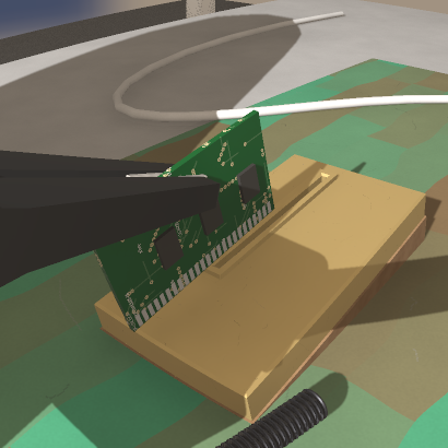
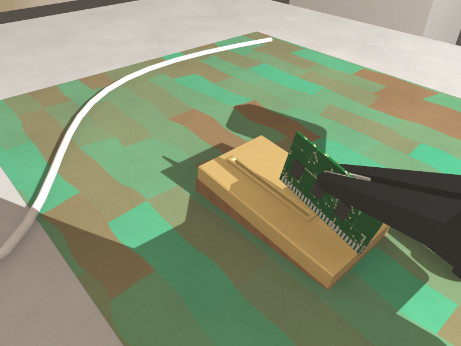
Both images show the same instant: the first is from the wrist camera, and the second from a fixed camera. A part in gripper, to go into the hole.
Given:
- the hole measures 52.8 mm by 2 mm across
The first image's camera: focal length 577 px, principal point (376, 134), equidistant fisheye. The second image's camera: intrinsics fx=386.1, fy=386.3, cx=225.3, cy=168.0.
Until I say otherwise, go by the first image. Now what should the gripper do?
Swing the part's rear end 4 deg to the right and 5 deg away from the viewer, pivoting on its leading end. Roll it 4 deg anticlockwise, as seen from its rear end. Move the part 20.1 mm to the right and 22.5 mm away from the viewer. Then push it straight in.
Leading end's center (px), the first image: (207, 265)
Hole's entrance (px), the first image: (275, 215)
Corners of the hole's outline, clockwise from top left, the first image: (214, 263), (321, 174), (326, 176), (219, 265)
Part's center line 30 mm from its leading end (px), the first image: (179, 169)
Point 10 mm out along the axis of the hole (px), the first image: (273, 186)
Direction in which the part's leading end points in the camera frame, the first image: [0.03, 0.84, 0.54]
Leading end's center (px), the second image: (317, 213)
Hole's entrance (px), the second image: (269, 184)
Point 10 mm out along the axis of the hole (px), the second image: (272, 170)
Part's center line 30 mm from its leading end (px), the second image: (340, 170)
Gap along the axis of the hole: 3.0 mm
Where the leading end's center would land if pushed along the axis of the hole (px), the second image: (316, 218)
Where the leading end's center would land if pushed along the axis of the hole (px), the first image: (209, 274)
